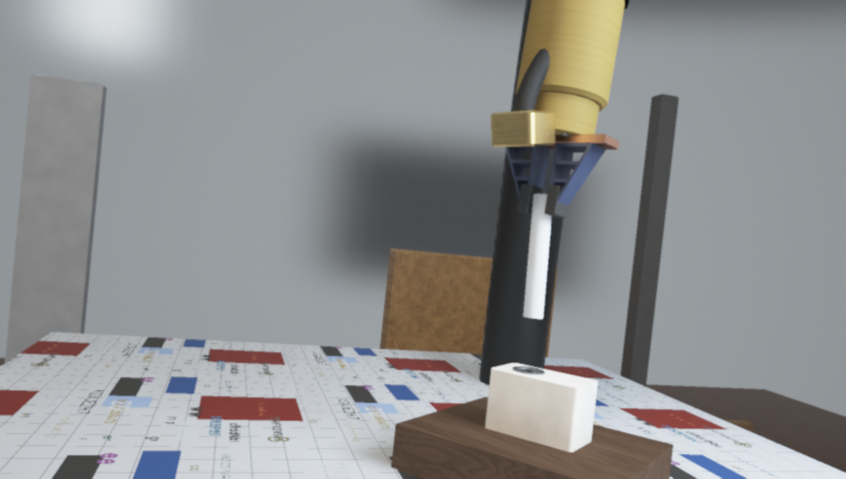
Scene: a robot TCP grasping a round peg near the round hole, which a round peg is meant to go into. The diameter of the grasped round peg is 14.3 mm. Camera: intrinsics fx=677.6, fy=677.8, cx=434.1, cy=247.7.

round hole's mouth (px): (528, 369)
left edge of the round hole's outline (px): (518, 368)
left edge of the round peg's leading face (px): (523, 316)
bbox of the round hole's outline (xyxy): [518, 367, 538, 372]
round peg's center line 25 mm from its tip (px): (535, 283)
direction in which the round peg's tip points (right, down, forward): [-0.09, 1.00, -0.01]
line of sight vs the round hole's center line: 79°
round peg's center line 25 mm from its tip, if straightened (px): (536, 283)
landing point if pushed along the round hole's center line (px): (527, 370)
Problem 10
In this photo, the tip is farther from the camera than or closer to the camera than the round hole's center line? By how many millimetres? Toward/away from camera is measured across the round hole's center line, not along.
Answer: Can't tell exactly from this view: probably between 11 mm closer and 6 mm farther. I'd look again from closer, or from another side.
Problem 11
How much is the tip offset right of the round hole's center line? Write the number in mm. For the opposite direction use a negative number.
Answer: -1
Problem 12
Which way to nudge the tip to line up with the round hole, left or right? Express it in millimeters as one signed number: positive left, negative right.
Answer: -1
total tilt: 2°
